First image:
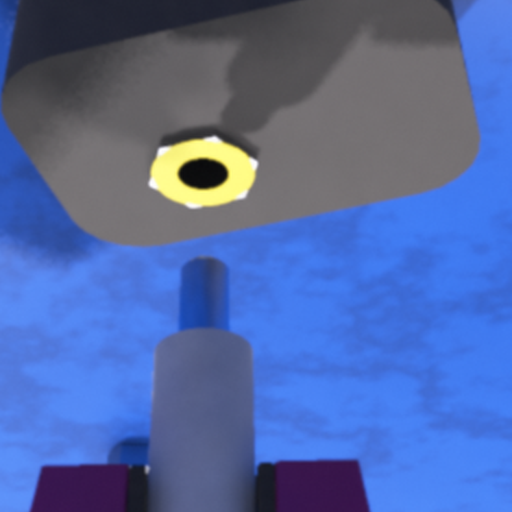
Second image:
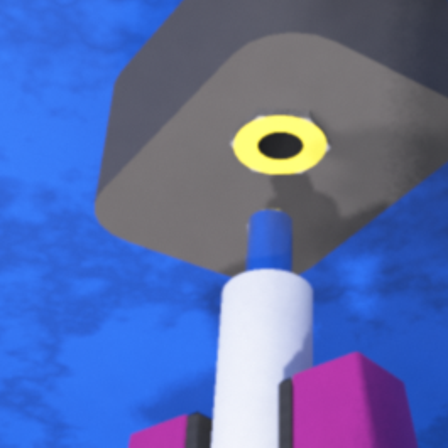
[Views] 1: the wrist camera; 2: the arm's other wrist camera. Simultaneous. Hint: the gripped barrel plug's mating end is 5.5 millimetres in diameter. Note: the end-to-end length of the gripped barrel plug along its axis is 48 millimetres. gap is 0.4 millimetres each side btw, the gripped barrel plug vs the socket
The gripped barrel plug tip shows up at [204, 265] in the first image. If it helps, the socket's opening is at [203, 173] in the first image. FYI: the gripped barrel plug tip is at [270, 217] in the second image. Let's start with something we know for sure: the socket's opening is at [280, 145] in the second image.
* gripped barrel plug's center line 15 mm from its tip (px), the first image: [203, 388]
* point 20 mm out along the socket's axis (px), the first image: [200, 319]
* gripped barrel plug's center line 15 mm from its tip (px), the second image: [266, 325]
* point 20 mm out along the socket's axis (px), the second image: [279, 276]
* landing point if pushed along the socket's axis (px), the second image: [271, 141]
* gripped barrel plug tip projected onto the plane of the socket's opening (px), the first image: [206, 181]
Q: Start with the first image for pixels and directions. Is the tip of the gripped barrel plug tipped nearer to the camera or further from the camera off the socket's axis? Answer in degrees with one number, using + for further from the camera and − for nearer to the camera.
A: -1.5
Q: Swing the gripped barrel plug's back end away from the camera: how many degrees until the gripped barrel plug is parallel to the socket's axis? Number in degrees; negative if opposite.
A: -1.5
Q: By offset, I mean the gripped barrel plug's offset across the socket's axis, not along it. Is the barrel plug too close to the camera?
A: No.
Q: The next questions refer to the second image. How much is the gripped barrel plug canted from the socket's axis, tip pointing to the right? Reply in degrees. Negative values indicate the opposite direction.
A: 0.9
